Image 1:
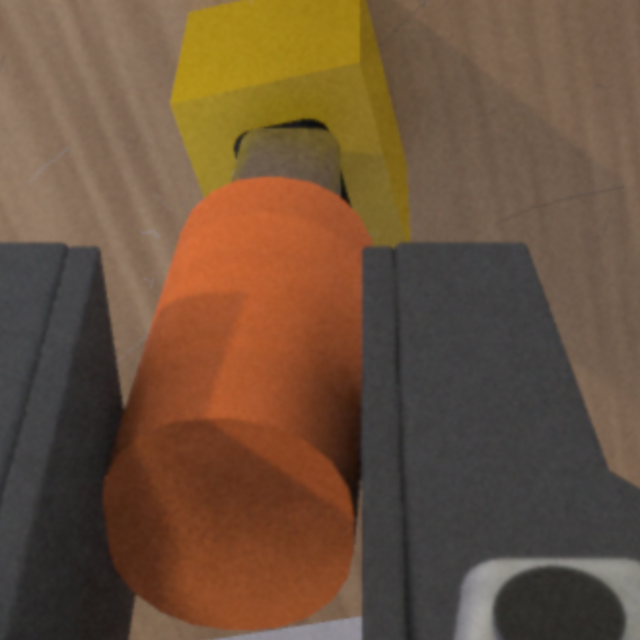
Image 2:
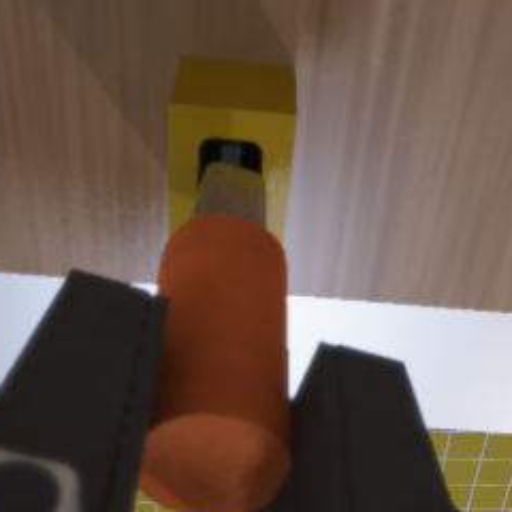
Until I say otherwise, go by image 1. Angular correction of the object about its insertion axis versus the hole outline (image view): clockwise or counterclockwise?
counterclockwise
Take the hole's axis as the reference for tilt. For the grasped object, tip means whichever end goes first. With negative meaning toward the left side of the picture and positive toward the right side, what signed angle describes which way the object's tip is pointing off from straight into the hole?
+3°
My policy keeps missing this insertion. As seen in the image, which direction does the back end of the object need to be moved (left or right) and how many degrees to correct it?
Right, 3 degrees
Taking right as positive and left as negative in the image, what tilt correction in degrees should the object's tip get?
-3°
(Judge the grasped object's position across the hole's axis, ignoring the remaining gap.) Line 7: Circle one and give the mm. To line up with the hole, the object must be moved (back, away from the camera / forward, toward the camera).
Back, away from the camera, 1 mm
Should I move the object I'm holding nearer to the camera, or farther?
I should move it farther.
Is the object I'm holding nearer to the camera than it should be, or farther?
It's nearer than it should be.
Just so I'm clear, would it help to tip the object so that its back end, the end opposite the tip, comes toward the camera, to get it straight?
No
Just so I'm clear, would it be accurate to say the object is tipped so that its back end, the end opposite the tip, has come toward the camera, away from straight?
Yes
